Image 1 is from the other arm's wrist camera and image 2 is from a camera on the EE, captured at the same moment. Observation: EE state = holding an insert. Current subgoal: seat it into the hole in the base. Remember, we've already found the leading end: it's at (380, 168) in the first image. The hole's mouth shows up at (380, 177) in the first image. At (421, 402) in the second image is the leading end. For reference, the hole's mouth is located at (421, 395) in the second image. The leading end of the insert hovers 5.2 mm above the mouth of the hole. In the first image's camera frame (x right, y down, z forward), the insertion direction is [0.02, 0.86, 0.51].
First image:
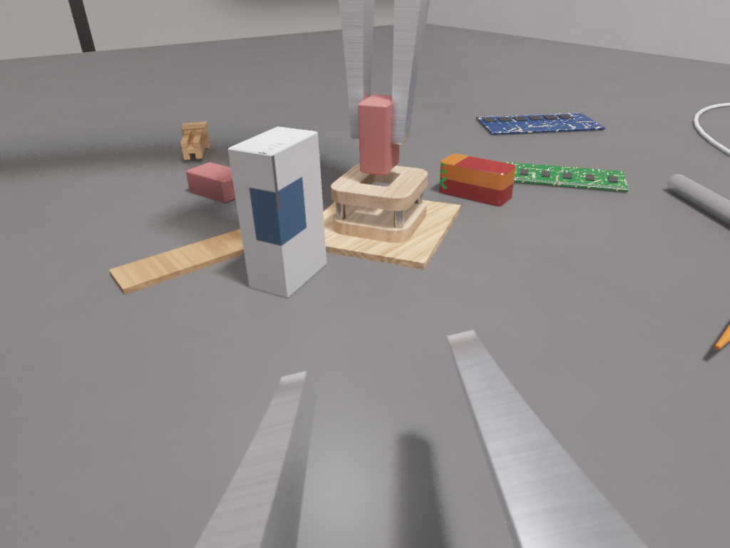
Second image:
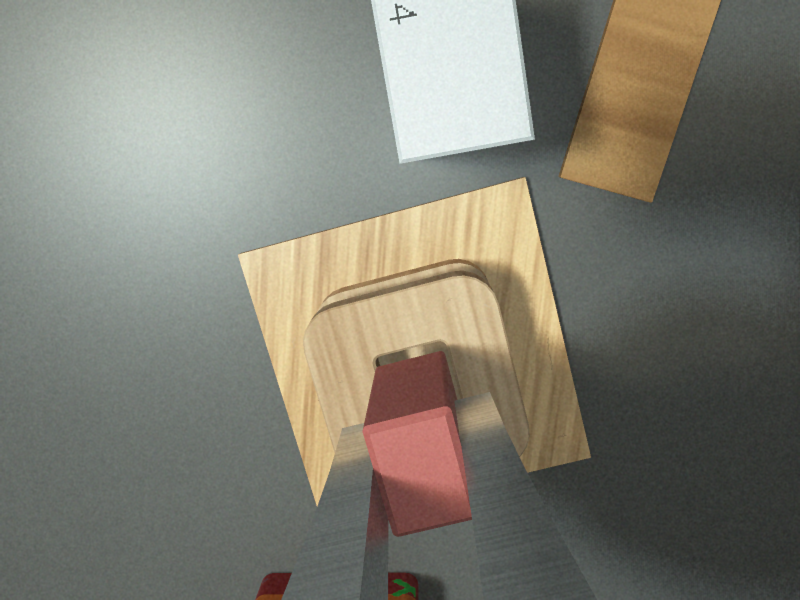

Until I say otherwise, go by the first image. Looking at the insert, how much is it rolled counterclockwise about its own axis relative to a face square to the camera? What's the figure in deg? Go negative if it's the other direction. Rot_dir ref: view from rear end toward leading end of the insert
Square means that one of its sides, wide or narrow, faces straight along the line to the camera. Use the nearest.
-21
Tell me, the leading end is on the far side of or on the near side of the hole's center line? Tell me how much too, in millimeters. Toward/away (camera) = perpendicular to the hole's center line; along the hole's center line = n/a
0 mm
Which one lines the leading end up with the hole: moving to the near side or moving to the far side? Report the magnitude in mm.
0 mm
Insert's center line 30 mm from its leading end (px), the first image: (379, 111)
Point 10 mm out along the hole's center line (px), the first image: (380, 159)
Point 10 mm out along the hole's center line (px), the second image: (421, 411)
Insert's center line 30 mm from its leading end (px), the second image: (421, 460)
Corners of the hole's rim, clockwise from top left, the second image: (373, 358), (445, 340), (469, 431), (399, 448)
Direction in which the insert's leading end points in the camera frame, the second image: [0.03, -0.20, 0.98]
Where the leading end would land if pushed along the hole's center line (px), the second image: (421, 394)
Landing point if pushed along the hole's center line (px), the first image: (380, 177)
